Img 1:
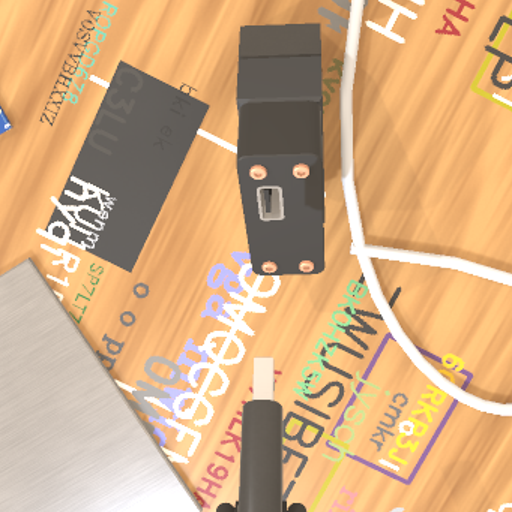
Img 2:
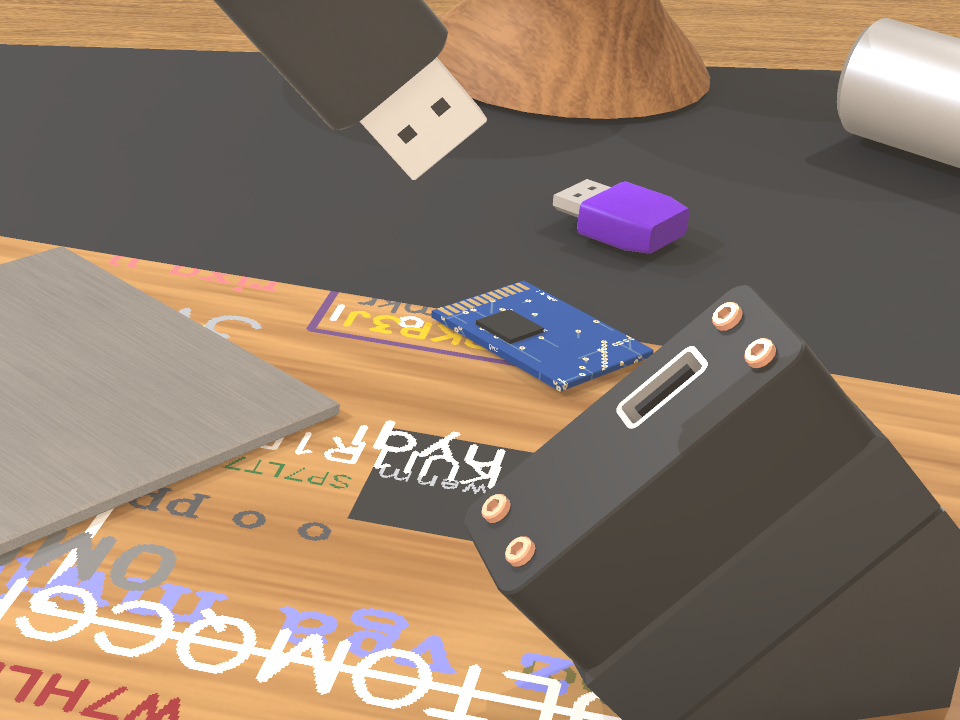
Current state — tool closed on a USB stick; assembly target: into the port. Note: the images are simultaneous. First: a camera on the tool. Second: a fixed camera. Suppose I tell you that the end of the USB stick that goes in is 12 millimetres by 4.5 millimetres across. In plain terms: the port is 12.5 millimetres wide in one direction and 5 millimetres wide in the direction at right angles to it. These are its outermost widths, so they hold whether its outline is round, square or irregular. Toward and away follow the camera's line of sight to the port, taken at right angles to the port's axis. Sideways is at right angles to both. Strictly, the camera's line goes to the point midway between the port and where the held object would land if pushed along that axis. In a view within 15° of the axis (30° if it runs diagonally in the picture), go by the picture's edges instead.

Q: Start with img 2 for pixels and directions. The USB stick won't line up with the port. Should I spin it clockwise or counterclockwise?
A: Spin it 3° counterclockwise.

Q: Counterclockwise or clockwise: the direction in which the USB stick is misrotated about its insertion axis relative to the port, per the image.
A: clockwise

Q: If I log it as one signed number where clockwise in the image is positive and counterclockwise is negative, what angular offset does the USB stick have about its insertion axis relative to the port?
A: 3°

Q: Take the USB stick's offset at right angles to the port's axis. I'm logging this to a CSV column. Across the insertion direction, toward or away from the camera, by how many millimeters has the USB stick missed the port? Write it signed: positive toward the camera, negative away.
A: -0.6

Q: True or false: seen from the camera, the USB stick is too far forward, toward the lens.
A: False
